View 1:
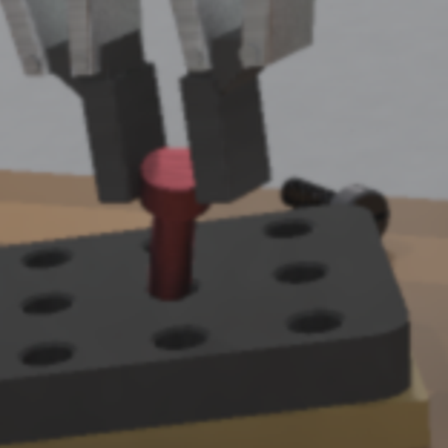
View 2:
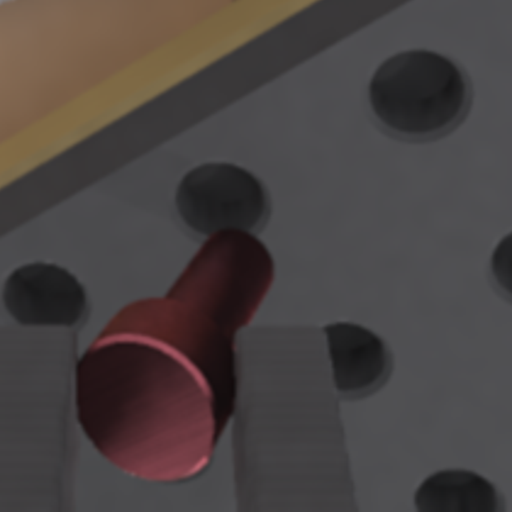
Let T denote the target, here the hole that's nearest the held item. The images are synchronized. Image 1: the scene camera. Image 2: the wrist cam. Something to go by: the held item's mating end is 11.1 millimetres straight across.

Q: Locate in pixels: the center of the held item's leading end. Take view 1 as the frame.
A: (169, 288)

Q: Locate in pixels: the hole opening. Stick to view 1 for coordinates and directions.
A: (180, 337)

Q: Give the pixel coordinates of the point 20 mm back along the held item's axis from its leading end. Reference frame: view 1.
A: (173, 222)

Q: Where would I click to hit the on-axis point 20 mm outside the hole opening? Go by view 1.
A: (172, 263)

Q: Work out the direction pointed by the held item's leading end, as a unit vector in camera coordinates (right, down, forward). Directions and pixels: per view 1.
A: [-0.01, 0.67, 0.74]

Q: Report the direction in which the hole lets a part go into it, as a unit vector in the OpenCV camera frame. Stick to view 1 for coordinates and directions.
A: [0.13, 0.84, 0.52]

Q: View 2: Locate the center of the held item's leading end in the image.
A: (236, 265)

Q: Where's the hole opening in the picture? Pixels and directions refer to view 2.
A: (219, 204)

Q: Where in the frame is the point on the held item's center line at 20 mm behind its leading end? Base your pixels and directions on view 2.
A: (188, 338)

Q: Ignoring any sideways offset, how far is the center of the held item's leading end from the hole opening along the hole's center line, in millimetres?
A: 12.2 mm

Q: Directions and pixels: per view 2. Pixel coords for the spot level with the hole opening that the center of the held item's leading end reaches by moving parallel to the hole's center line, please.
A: (239, 214)

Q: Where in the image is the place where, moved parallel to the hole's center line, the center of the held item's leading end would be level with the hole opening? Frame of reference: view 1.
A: (173, 333)

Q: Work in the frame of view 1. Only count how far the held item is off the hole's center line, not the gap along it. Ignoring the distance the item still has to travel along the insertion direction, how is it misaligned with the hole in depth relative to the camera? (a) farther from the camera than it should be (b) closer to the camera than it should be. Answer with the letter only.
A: a

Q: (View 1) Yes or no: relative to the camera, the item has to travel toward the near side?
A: Yes

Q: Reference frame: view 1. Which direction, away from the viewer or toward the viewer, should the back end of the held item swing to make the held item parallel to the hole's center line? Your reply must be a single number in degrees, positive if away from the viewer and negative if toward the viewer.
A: +15.9

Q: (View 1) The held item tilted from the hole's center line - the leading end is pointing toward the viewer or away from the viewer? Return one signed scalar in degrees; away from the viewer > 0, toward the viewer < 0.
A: +15.9

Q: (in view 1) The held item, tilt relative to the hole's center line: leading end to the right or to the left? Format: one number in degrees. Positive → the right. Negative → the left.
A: -8.1

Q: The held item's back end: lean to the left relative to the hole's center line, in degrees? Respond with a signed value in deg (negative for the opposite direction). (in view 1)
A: -8.1
